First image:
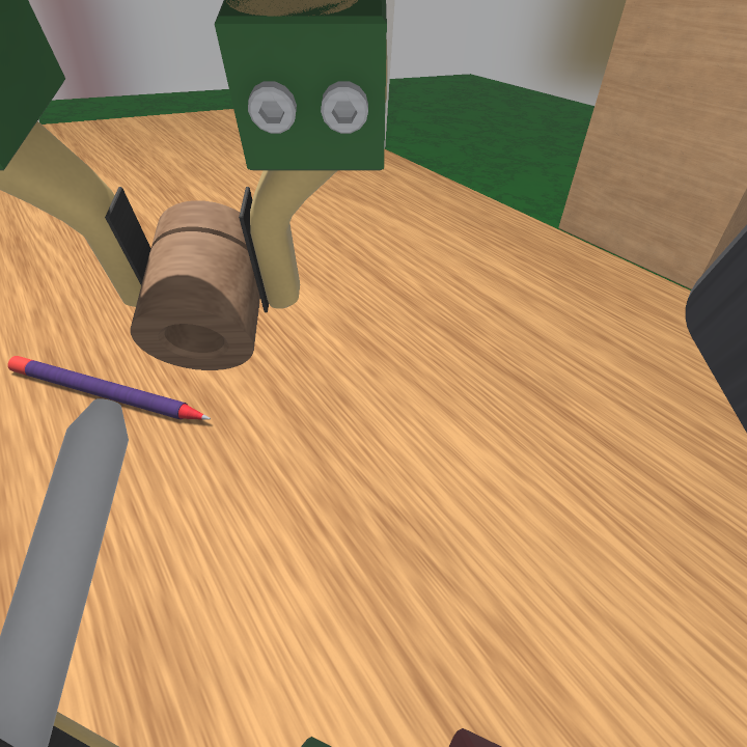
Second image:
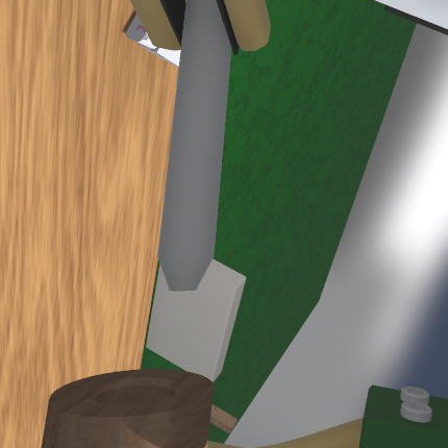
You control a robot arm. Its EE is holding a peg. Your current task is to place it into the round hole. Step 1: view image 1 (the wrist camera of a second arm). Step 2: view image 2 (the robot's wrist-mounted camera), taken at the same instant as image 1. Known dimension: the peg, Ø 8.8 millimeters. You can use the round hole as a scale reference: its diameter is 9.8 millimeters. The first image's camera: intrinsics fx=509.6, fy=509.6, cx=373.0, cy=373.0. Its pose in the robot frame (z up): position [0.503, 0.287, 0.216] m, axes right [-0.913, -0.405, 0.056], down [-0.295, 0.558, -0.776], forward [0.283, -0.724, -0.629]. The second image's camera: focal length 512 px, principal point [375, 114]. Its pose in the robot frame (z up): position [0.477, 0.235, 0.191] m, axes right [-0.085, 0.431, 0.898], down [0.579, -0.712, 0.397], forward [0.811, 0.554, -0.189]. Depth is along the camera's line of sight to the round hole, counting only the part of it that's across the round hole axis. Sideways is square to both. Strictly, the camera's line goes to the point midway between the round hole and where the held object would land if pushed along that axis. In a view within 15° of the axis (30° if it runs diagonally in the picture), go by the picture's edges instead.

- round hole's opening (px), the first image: [194, 342]
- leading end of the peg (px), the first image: [107, 403]
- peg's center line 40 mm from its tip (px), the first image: [22, 695]
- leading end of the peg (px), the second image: [182, 290]
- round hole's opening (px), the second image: [136, 389]
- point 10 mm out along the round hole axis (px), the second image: [146, 311]
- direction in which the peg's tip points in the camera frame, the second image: [-0.01, 0.97, -0.26]
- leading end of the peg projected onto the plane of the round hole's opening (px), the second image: [174, 365]
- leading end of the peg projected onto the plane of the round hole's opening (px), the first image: [123, 343]
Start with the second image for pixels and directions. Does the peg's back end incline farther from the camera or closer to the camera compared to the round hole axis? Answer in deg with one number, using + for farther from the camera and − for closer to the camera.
+3
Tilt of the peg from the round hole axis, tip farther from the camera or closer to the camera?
closer
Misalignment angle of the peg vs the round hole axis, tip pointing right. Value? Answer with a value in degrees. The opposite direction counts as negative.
+1
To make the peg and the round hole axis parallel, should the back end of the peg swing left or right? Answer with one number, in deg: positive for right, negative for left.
+1
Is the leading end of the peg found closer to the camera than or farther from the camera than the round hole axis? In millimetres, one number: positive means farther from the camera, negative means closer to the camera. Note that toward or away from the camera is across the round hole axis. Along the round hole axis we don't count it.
+11
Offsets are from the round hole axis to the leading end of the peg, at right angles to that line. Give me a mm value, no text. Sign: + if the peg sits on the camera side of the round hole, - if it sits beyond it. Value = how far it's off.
-11
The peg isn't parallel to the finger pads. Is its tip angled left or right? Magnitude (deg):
0°
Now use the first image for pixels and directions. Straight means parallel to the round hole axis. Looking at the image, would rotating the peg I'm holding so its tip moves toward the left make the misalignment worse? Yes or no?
No
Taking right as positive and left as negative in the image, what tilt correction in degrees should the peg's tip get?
-2°
